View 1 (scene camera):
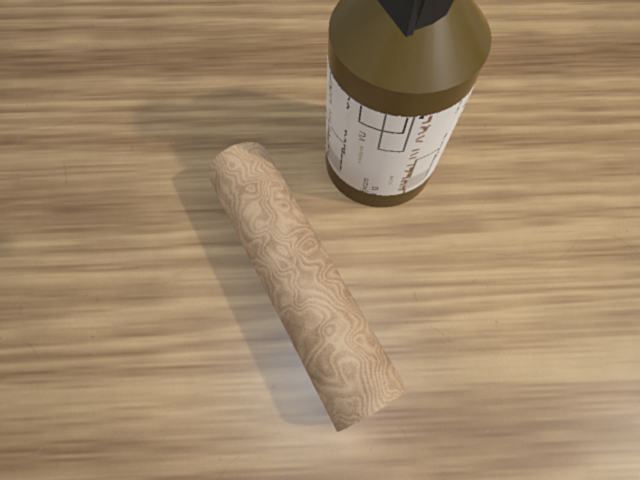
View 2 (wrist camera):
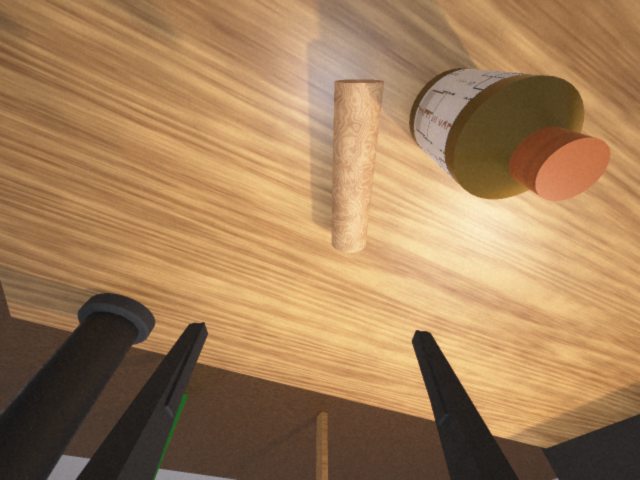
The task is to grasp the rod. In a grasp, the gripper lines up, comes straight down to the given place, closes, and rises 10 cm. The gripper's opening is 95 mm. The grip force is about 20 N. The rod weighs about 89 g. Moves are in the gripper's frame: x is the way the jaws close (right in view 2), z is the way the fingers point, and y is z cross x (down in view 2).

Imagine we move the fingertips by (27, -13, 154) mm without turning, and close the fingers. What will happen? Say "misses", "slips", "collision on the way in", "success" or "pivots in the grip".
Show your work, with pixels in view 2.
Open fingertips: (294, 176) and (398, 181)
Their height above the table: 14 mm
Way in: clear.
The fingers overlap it by 22 mm from their tips.
Width at the pads: 35 mm
Once gripped, the pads press on it head-on.
Weight: about 89 g
Center of mass: (352, 176), 4 mm horizontally from the middle of where it's gripped
The pads can hold that.
Answer: success

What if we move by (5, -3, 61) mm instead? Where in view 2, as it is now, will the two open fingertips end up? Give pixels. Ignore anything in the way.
(248, 244) and (395, 250)

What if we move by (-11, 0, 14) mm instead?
(195, 303) and (384, 310)

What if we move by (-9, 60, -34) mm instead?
(187, 466) and (384, 471)

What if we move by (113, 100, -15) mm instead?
(408, 453) and (556, 457)

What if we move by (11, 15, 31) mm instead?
(249, 300) and (409, 306)

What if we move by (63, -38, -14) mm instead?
(358, 297) and (634, 308)

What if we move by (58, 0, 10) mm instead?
(332, 314) and (521, 321)

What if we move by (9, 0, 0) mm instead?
(226, 328) and (432, 335)
